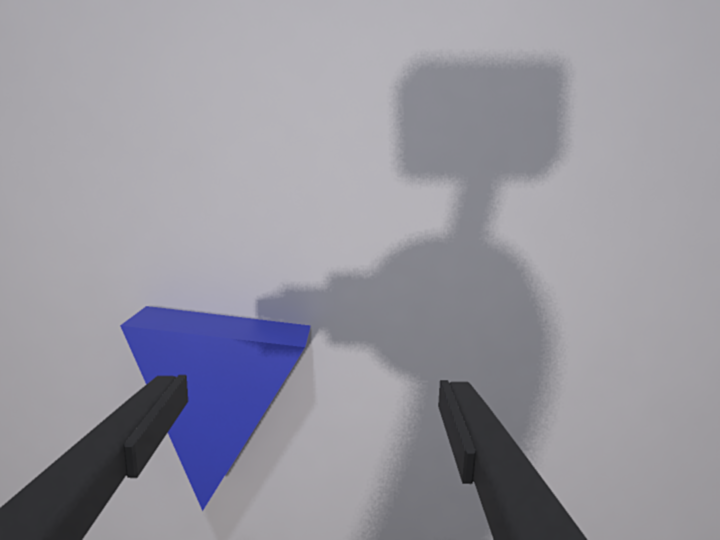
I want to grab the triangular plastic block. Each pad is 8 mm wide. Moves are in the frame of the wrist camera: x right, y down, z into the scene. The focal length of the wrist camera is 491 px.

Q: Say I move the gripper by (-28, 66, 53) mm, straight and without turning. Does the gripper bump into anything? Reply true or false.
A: false

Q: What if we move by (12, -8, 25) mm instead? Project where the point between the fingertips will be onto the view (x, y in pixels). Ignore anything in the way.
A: (360, 344)

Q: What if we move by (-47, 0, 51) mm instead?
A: (199, 356)
